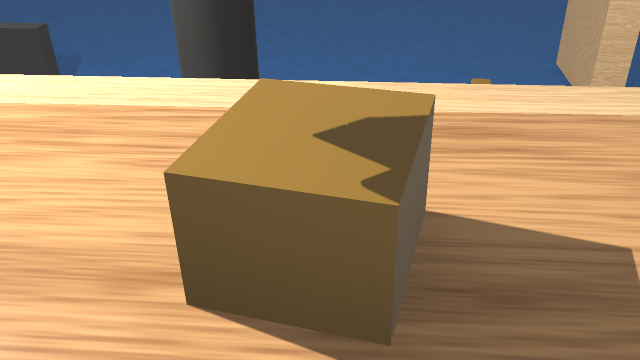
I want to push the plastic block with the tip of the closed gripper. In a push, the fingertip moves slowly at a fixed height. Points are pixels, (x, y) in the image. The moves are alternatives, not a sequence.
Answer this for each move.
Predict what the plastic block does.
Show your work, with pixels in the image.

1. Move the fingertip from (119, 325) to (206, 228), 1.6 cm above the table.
Center of mass: (317, 194)
Looking along the push, its line passes 2.8 cm left of the center of mass.
Pushing on the left turns it clockwise.
Answer: It slides, and turns clockwise by about 35° (seen from above).

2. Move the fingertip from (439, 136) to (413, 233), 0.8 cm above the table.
Center of mass: (317, 194)
Looking along the push, its line passes 2.9 cm left of the center of mass.
Pushing on the left turns it clockwise.
Answer: It slides, and turns clockwise by about 20° (seen from above).

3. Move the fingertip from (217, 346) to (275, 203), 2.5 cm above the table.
Center of mass: (317, 194)
Looking along the push, its line passes 1.0 cm left of the center of mass.
Pushing on the left turns it clockwise.
Answer: It slides, and turns clockwise by about 30° (seen from above).
